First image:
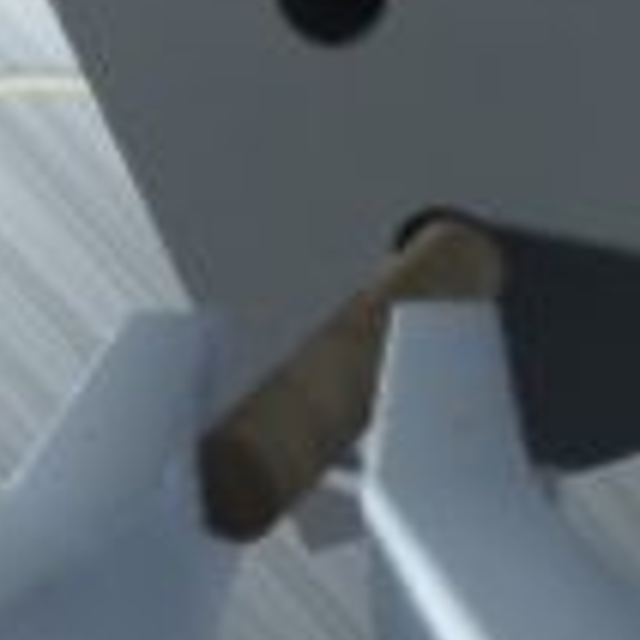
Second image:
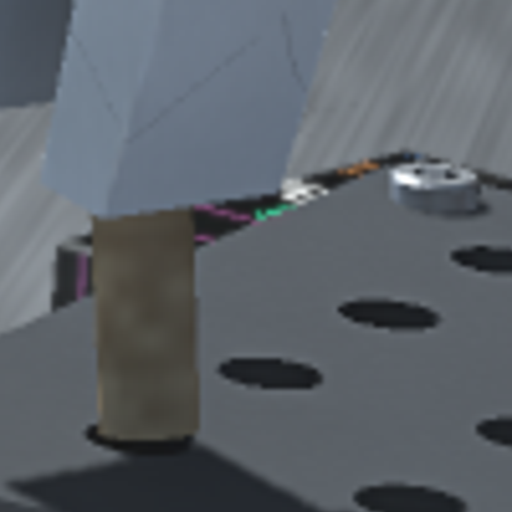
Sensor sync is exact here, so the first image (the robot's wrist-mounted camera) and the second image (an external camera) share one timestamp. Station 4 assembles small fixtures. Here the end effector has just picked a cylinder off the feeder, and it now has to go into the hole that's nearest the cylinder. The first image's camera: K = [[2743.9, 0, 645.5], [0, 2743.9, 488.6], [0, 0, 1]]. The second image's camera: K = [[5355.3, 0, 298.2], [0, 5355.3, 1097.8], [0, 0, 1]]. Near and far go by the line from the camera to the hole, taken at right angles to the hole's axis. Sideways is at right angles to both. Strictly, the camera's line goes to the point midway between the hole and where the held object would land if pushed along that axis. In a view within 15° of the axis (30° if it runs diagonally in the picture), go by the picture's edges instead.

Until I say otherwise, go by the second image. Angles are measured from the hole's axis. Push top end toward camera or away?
toward
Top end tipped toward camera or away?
away
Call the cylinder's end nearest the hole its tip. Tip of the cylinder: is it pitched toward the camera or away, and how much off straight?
Toward, 6.8°
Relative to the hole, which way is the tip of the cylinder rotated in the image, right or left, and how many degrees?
Right, 7.2 degrees
